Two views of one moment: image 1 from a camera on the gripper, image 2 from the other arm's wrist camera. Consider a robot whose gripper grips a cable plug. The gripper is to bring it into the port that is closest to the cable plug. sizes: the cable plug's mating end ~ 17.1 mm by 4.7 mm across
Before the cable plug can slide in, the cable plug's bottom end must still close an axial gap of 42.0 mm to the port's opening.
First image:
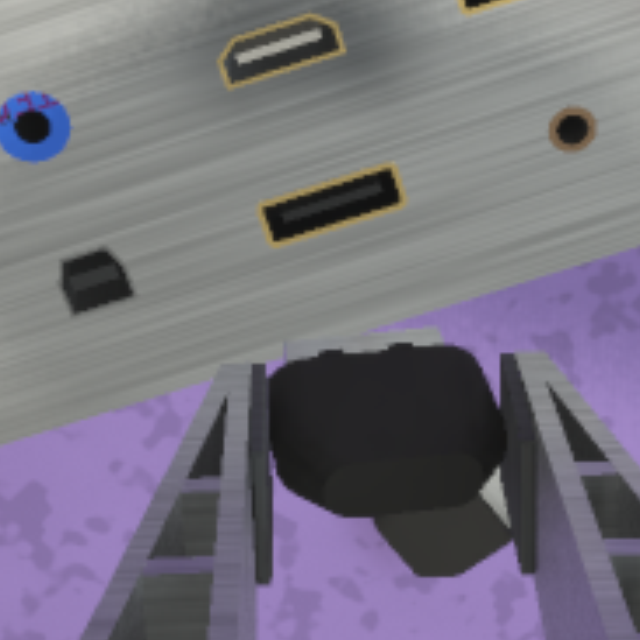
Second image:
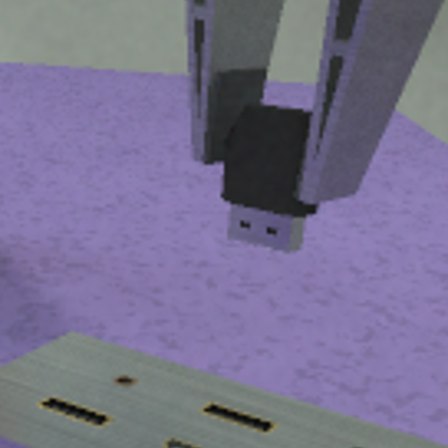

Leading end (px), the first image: (360, 351)
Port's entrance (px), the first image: (332, 205)
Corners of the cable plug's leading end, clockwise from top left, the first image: (282, 340), (437, 325), (437, 362), (284, 377)
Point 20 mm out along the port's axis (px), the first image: (345, 272)
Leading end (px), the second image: (263, 244)
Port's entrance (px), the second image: (238, 417)
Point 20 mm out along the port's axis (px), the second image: (250, 339)
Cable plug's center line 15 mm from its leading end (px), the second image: (272, 168)
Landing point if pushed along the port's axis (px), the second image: (235, 419)
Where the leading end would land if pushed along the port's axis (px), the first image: (329, 196)
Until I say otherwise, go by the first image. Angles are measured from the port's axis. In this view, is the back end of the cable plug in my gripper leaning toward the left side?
No
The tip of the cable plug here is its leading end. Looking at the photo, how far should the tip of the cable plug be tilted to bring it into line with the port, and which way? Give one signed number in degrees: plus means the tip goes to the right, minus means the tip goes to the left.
3°
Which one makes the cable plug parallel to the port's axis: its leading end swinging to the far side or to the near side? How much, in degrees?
1 degree to the far side
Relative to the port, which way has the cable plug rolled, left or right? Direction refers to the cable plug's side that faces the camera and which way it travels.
Right
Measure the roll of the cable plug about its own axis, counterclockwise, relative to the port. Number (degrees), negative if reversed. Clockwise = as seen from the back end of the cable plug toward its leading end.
-15
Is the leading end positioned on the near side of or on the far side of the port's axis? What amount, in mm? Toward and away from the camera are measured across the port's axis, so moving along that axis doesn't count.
1 mm to the near side
